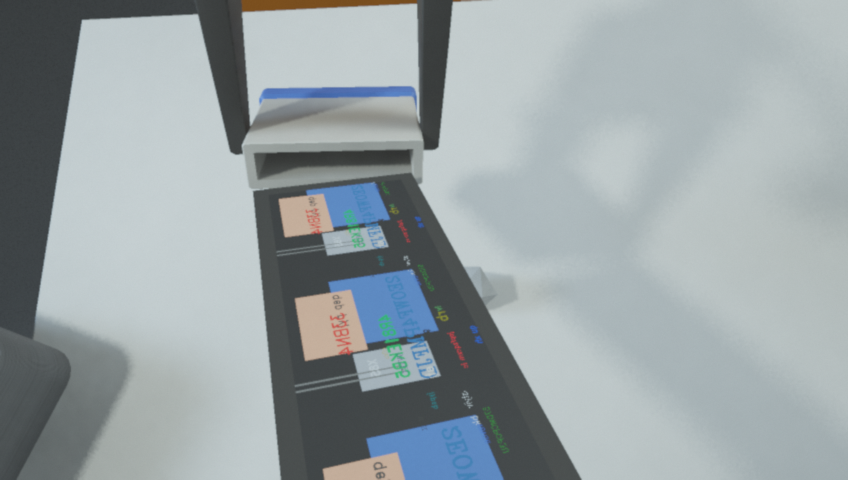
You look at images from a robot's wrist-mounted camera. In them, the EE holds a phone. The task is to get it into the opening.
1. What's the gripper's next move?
Swing the phone's rear end 11 deg to the left, pivoting on its tip. Move the phone 0.9 mm to the left and 7.1 mm toward the viewer. Then push it straight in.

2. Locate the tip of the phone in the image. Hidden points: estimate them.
(335,192)

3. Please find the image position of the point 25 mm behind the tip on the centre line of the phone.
(347,230)

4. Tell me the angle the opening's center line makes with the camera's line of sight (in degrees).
24

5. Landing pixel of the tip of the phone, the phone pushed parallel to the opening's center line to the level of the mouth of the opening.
(335,183)

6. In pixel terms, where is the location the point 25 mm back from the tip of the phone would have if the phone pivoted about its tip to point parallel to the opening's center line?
(331,228)
